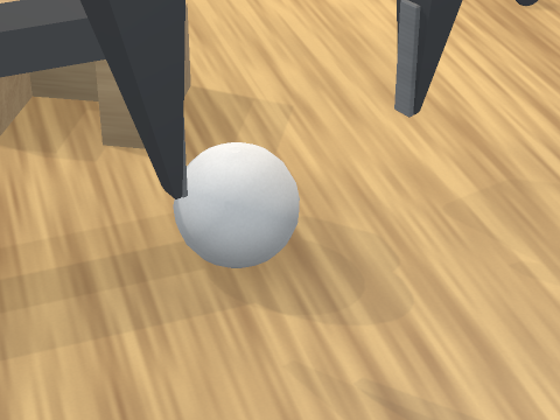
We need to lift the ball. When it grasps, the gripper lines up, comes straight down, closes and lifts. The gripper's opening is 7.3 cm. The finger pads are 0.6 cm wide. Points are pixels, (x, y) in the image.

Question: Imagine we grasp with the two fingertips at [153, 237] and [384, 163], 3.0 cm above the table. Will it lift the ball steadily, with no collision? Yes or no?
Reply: No
